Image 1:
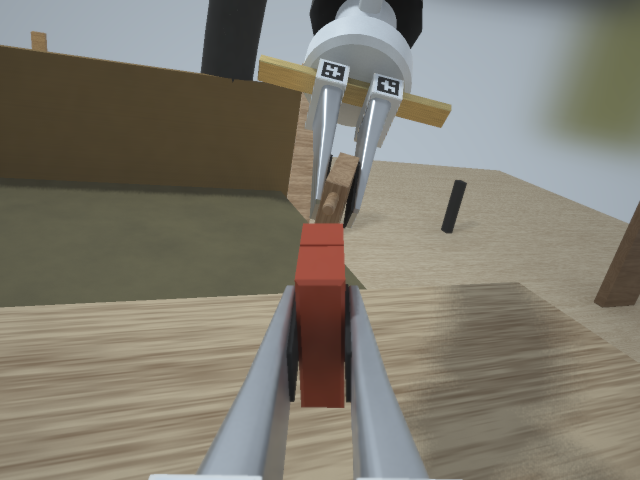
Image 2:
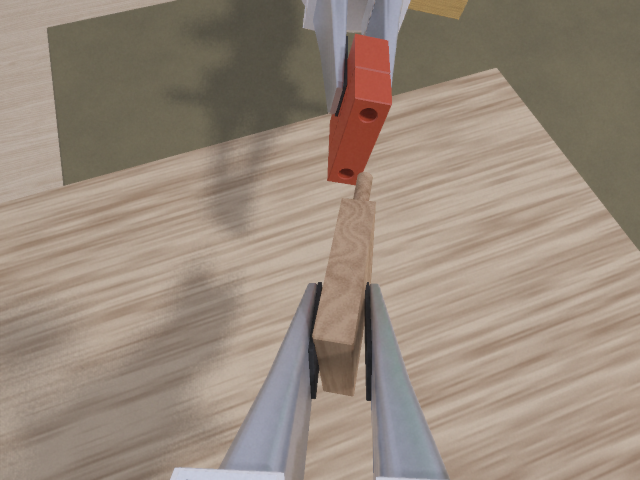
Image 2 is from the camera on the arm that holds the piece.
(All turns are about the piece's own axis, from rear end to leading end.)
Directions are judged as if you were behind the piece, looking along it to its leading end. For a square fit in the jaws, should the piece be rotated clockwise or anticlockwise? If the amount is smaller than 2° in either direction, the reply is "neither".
neither
